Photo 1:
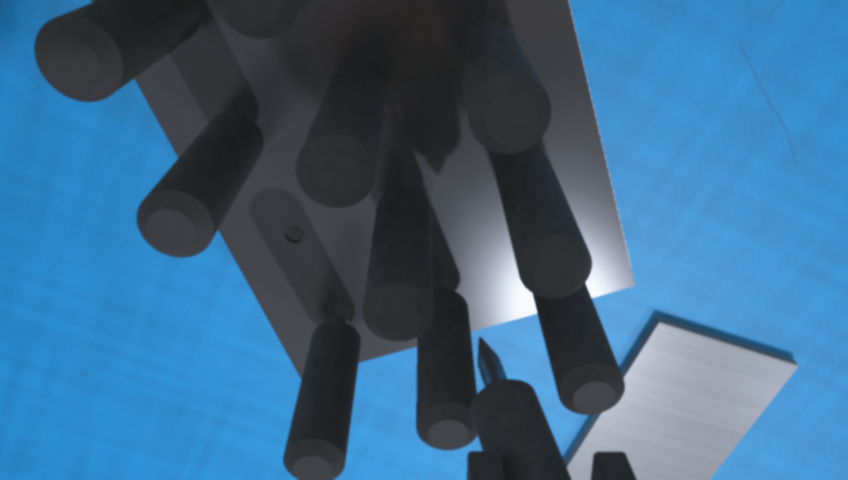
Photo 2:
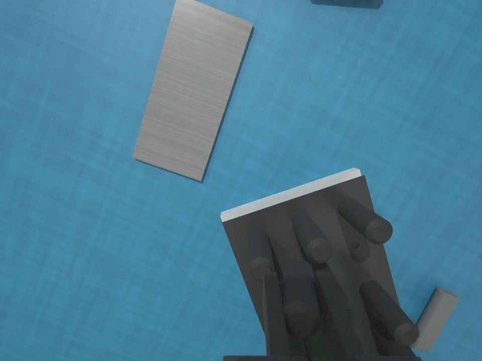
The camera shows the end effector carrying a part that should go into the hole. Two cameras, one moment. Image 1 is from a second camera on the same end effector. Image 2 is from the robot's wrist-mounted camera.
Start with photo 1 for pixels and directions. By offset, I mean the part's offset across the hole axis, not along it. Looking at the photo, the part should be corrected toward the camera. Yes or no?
Yes
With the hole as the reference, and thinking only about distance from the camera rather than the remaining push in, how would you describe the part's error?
Further from the camera than the target
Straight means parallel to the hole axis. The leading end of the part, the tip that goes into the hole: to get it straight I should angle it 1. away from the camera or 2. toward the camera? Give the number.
1
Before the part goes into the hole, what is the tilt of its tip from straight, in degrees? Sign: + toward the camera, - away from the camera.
+5°
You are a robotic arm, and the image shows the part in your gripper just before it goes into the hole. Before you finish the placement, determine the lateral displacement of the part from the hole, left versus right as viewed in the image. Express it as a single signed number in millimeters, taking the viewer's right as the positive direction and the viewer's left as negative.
+38 mm
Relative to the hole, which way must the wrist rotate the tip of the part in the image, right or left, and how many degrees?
Right, 11 degrees
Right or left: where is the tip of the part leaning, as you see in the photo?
left
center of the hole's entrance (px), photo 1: (294, 234)
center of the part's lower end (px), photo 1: (480, 338)
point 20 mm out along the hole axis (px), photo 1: (276, 285)
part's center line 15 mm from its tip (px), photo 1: (502, 401)
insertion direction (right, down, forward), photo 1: [0.00, -0.48, 0.88]
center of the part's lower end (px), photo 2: (297, 257)
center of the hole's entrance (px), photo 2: (355, 244)
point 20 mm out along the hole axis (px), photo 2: (371, 261)
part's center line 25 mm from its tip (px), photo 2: (298, 281)
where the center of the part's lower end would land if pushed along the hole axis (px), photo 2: (288, 234)
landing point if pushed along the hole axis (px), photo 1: (470, 258)
